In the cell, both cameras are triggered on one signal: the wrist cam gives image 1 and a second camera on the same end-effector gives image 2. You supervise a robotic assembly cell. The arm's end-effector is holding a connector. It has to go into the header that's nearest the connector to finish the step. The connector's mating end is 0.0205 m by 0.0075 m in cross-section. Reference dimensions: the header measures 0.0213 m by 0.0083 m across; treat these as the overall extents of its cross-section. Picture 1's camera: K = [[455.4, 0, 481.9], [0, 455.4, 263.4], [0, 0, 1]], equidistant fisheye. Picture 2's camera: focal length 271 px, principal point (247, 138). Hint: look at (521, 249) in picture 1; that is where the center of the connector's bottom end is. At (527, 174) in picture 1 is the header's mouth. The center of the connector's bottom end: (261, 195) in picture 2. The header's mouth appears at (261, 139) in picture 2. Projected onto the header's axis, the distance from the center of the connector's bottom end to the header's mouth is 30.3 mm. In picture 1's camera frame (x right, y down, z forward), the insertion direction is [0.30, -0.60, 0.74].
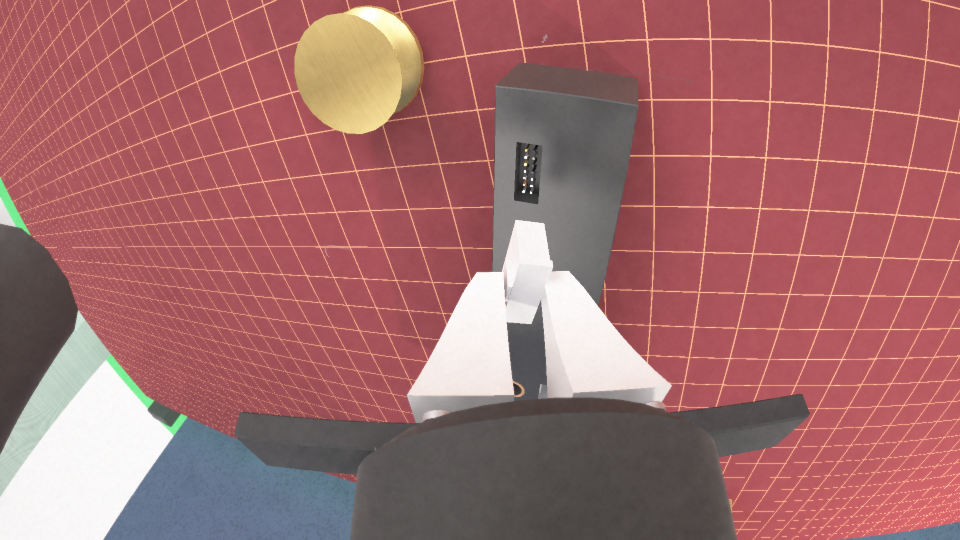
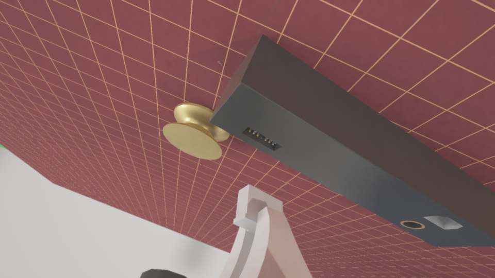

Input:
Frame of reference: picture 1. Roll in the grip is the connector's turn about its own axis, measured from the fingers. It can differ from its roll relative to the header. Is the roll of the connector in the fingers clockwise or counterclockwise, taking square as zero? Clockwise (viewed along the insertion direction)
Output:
Clockwise

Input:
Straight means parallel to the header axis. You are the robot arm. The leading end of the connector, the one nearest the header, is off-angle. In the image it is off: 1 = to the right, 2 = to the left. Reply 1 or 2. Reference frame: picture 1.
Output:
2

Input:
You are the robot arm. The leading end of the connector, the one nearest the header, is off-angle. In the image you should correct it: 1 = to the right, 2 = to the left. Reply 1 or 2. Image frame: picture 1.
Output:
1
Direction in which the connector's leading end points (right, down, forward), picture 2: [0.08, -0.72, 0.69]

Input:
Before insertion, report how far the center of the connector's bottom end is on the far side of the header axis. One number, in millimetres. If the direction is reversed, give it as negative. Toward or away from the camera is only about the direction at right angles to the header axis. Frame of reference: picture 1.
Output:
5
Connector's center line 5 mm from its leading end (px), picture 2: (260, 205)
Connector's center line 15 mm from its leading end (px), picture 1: (525, 291)
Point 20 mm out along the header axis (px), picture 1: (512, 205)
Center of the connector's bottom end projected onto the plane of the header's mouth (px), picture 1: (542, 195)
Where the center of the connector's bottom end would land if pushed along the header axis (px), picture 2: (277, 142)

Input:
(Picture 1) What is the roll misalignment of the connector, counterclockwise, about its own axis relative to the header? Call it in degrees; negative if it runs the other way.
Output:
-9.6

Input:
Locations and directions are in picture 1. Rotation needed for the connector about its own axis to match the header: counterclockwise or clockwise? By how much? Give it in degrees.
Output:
Counterclockwise, 9.6°
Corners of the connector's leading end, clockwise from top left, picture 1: (515, 219), (543, 222), (526, 276), (501, 273)
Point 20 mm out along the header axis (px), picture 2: (250, 172)

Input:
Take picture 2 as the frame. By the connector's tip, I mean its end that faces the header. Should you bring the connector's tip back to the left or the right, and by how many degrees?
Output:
The right, 12.2°
